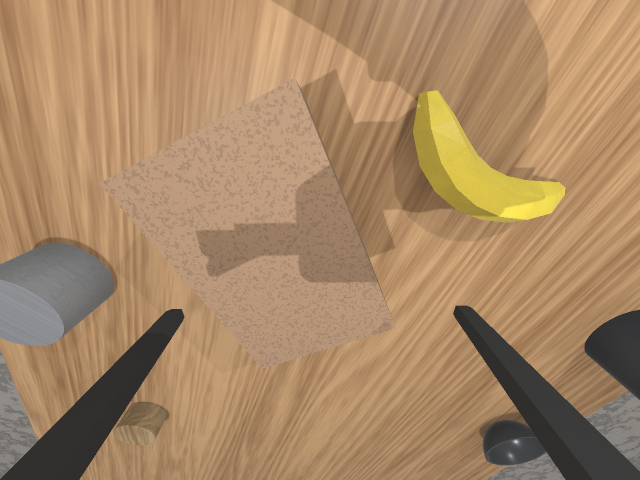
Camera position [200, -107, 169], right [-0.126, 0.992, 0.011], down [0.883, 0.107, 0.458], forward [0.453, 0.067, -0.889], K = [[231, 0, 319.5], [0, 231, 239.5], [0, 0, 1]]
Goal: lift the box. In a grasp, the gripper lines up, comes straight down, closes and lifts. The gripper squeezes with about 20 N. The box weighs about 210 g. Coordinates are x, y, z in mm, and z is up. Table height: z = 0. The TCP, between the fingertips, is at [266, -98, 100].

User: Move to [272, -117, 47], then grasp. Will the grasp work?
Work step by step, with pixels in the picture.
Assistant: Open fingertips: [197, 251] and [374, 249]
Their height above the table: 47 mm
Way in: clear.
The fingers overlap it by 30 mm from their tips.
Width at the pads: 95 mm
Once gripped, the pads press on it about 25° from head-on.
Weight: about 210 g
Center of mass: [283, 233], 7 mm horizontally from the middle of where it's gripped
The pads can hold that.
Answer: Yes.
